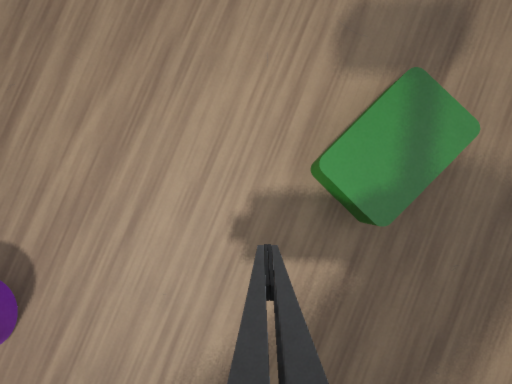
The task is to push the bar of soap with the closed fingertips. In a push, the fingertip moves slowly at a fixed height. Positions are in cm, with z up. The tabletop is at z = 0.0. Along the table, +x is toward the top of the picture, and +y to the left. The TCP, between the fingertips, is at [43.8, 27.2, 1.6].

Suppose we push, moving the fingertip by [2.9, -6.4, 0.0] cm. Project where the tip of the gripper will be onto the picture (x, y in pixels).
[372, 202]

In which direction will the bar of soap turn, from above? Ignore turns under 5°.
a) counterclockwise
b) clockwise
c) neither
a

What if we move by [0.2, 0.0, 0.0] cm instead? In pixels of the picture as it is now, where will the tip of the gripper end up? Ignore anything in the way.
[267, 247]

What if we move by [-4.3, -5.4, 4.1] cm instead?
[394, 367]

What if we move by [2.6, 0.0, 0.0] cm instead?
[267, 207]

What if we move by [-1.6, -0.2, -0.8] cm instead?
[270, 273]

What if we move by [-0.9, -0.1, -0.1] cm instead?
[269, 266]

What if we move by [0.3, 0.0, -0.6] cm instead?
[267, 244]
